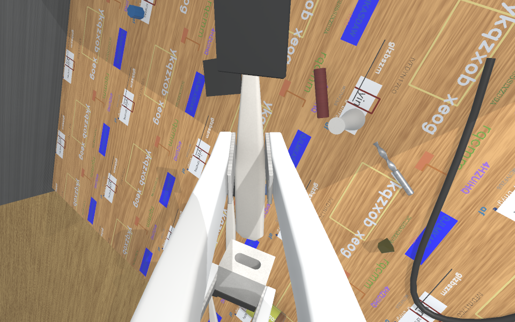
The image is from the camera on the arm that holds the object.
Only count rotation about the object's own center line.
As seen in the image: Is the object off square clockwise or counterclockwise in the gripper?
Clockwise
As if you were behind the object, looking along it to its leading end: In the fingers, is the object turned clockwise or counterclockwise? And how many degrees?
Clockwise, 21 degrees
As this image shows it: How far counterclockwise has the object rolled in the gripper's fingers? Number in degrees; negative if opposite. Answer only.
-21
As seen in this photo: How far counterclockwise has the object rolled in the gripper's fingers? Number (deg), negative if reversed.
-21
